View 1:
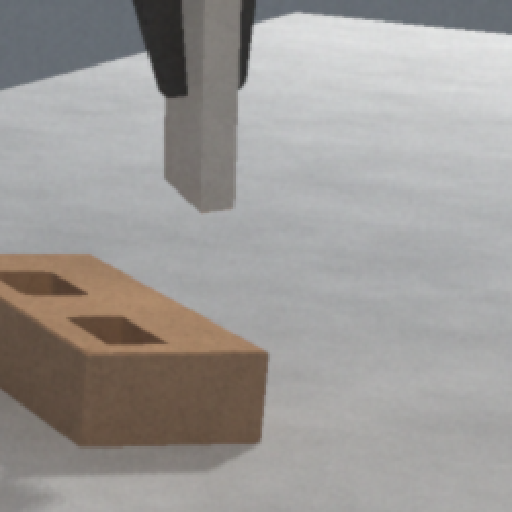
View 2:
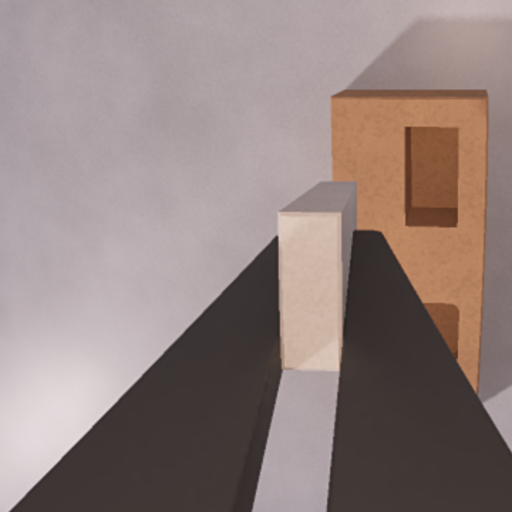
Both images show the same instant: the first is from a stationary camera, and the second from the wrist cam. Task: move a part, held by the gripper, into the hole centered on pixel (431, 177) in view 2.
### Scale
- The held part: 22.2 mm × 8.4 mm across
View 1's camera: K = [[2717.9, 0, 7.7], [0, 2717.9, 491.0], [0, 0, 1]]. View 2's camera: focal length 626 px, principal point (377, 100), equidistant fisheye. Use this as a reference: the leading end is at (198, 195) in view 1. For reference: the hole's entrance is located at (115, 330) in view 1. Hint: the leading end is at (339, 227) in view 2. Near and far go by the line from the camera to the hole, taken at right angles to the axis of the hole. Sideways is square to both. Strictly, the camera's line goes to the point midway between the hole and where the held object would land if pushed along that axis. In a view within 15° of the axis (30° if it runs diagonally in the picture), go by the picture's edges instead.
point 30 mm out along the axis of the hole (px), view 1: (126, 199)
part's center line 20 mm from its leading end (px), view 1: (200, 111)
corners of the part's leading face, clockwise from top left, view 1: (166, 181), (195, 176), (231, 209), (201, 213)
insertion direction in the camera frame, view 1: [-0.07, 0.96, 0.27]
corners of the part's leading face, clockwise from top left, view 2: (323, 183), (354, 183), (355, 271), (324, 271)
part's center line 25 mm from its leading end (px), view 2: (331, 245)
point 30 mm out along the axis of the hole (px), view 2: (423, 208)
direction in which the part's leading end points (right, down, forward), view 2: [0.00, 0.06, 1.00]
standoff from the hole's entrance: 30 mm
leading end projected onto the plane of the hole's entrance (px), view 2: (361, 194)
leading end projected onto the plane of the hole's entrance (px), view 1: (187, 324)

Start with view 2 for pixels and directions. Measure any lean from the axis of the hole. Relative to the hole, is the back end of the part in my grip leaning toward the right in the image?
Yes

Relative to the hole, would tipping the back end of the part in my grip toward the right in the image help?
No

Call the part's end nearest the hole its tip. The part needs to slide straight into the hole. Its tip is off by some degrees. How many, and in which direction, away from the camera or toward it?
13.0 degrees, away from the camera.

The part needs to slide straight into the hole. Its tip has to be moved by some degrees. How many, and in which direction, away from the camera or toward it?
13.0 degrees, toward the camera.

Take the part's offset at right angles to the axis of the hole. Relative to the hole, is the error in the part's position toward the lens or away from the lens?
Away from the lens

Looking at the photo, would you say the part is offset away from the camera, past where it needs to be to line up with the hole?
Yes

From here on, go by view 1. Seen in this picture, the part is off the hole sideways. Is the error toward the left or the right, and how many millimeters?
Toward the right, 16 mm

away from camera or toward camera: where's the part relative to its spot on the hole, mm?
away from camera, 12 mm

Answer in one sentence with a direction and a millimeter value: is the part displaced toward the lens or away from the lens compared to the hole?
It is displaced 12 mm away from the lens.
